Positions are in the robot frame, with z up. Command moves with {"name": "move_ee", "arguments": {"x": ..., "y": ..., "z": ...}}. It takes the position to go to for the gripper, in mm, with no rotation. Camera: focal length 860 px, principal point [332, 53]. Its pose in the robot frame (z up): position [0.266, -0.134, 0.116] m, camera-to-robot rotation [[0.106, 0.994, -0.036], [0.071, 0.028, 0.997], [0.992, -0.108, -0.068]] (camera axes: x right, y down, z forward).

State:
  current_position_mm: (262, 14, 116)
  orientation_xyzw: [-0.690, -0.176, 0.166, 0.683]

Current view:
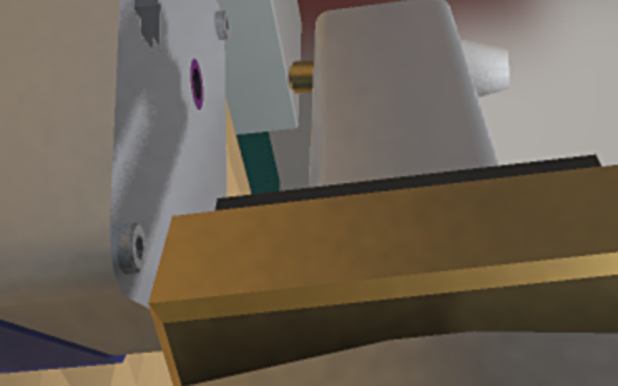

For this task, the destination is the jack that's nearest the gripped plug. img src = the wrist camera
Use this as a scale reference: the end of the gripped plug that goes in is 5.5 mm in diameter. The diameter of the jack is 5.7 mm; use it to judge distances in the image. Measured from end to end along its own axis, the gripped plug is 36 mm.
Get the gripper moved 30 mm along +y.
{"name": "move_ee", "arguments": {"x": 262, "y": 44, "z": 116}}
